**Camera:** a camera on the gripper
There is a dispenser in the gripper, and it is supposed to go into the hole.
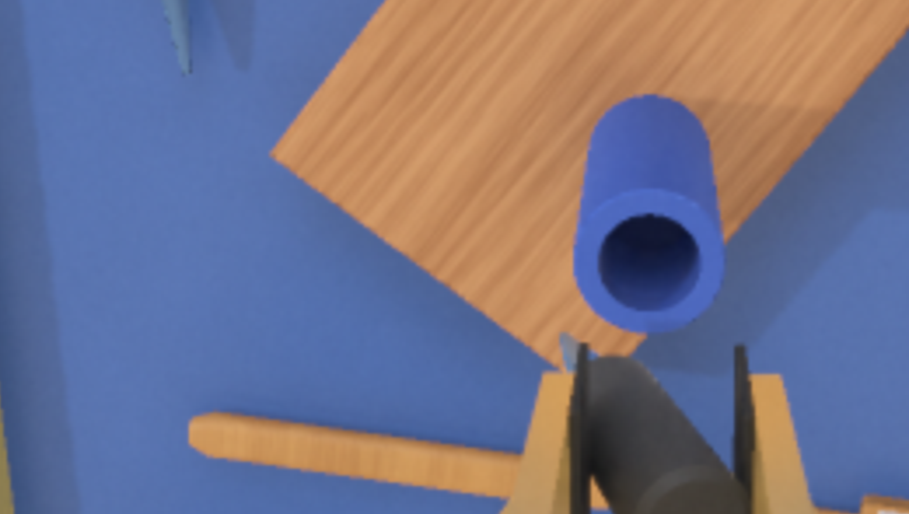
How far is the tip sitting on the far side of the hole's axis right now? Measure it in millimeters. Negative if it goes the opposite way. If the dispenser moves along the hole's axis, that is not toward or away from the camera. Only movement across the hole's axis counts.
9
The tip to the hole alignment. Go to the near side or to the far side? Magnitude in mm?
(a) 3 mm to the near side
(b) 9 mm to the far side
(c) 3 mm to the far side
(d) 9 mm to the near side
d
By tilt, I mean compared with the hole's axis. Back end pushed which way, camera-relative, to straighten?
Away from the camera.
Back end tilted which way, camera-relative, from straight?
Toward the camera.
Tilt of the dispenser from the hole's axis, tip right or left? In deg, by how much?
14 deg left
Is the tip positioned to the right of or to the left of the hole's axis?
left
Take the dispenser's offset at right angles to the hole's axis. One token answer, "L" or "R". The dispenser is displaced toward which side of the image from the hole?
L
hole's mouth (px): [649, 263]
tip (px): [564, 337]
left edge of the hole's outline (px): [597, 259]
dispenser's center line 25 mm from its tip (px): [606, 399]
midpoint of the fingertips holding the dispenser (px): [661, 436]
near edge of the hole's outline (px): [653, 214]
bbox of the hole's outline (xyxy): [597, 213, 701, 311]
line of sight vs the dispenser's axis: 20 deg
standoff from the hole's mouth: 7 mm
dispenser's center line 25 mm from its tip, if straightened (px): [552, 420]
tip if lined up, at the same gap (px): [649, 280]
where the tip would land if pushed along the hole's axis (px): [567, 318]
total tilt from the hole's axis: 15 deg
